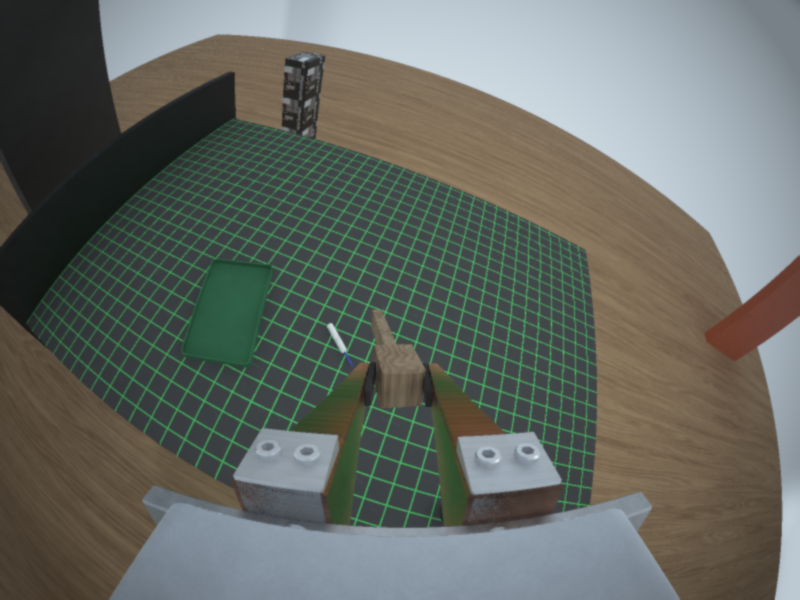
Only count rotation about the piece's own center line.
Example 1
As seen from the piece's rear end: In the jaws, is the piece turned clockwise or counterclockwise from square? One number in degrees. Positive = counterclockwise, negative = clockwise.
-3
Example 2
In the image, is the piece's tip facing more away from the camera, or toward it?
away
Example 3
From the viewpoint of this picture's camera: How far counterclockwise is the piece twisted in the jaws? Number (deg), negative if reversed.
-3
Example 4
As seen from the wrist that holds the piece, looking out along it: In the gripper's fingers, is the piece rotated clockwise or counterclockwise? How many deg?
3° clockwise
